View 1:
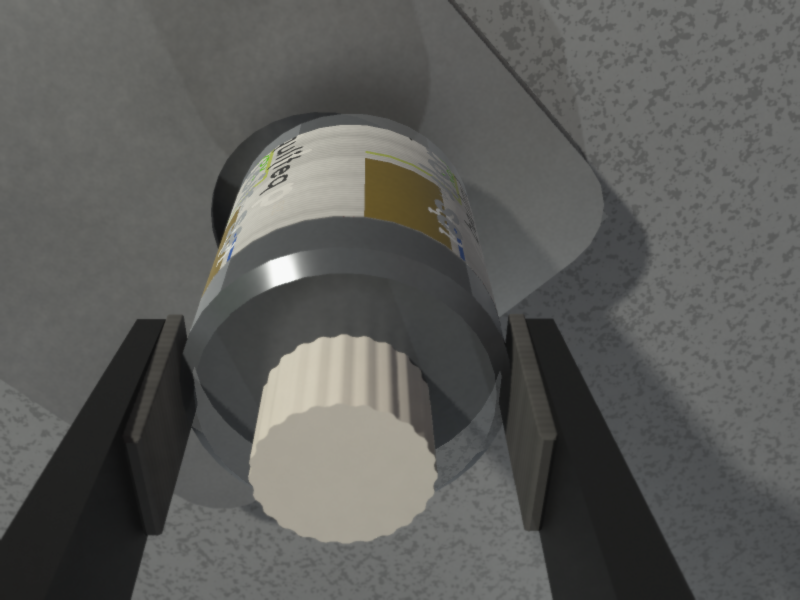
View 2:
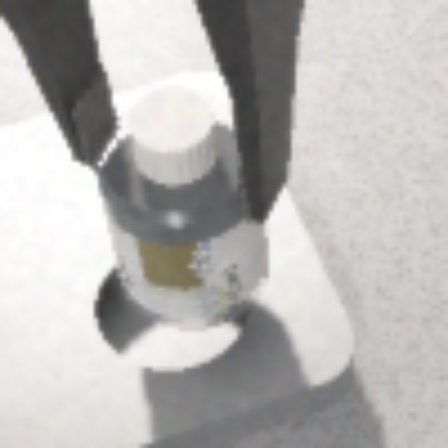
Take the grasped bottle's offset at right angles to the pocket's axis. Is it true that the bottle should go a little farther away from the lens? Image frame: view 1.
Yes

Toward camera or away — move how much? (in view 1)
6 mm away from the camera.

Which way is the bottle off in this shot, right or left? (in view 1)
It's off to the right.

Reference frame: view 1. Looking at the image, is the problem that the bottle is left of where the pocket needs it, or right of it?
It's right of it.

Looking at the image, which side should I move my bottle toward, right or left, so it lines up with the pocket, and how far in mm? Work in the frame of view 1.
Left, 5 mm
